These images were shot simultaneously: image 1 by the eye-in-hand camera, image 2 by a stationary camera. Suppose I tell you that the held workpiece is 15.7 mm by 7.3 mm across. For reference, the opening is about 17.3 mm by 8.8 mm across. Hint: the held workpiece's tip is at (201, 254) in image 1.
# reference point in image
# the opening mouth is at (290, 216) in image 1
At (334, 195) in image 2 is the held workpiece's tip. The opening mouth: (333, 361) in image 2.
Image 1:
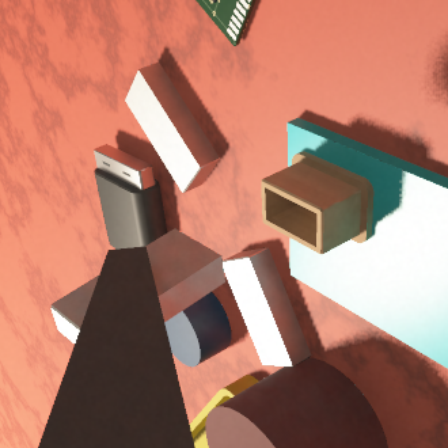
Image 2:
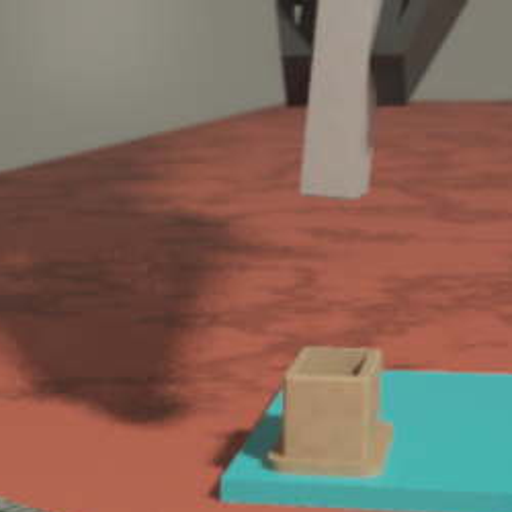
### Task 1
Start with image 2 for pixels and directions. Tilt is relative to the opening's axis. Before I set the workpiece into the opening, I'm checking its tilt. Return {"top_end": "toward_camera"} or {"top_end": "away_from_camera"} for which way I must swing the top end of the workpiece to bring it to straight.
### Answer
{"top_end": "toward_camera"}
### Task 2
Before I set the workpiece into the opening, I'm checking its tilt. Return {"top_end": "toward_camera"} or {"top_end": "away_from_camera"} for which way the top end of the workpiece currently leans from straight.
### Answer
{"top_end": "away_from_camera"}
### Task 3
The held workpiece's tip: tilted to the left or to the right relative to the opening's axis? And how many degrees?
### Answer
Left, 5°
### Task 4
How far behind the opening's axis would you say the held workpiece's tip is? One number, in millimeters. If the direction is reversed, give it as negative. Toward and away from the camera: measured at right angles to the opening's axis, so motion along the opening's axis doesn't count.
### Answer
-2.3
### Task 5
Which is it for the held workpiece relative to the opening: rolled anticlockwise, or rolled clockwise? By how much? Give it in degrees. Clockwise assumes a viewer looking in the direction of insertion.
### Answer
Clockwise, 1°
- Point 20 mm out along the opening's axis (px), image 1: (222, 250)
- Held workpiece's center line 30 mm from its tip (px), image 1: (92, 323)
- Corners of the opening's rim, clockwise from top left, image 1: (264, 187), (316, 213), (316, 247), (266, 219)
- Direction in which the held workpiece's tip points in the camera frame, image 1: [0.77, -0.51, 0.38]
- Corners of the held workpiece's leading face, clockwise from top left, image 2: (303, 196), (319, 190), (364, 194), (350, 201)
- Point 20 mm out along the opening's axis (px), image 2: (336, 223)
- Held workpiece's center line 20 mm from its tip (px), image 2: (350, 46)
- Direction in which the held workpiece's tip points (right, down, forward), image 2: [-0.07, 0.96, 0.27]
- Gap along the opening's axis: 24.1 mm
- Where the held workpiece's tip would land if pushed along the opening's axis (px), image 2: (331, 365)
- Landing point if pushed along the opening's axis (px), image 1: (283, 213)
